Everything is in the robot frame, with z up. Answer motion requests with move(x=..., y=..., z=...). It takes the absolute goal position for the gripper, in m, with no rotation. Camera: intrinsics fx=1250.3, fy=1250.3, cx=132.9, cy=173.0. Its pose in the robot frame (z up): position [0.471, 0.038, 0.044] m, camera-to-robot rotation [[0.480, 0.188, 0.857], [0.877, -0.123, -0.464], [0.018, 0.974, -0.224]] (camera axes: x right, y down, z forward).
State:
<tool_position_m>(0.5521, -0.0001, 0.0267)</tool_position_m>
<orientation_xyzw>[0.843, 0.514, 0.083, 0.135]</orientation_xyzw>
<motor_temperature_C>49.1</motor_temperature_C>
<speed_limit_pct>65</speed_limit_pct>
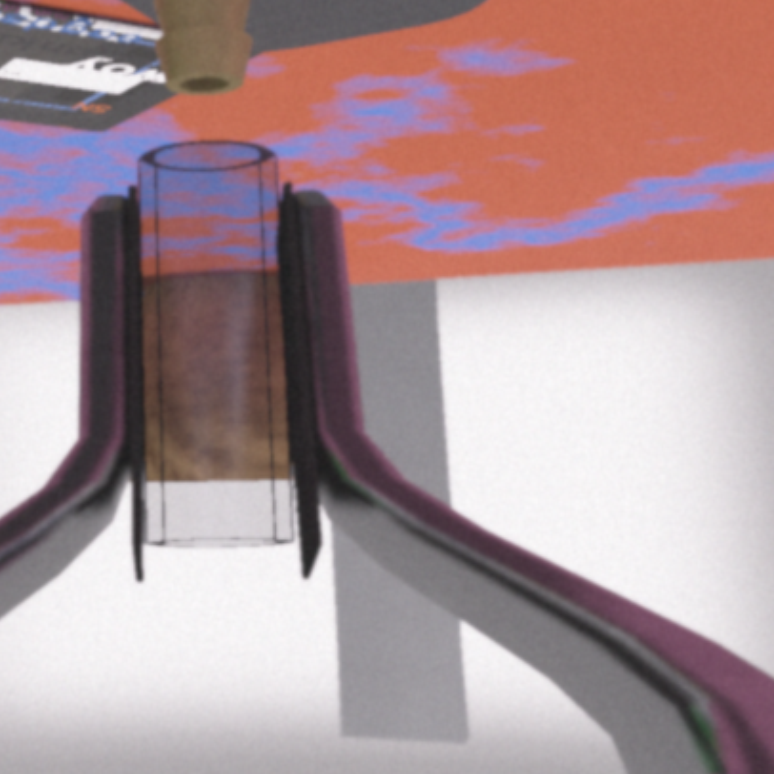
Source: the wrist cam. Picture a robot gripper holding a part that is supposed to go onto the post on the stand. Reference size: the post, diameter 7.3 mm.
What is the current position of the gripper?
(0.5521, -0.0001, 0.0267)
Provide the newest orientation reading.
[0.843, 0.514, 0.083, 0.135]
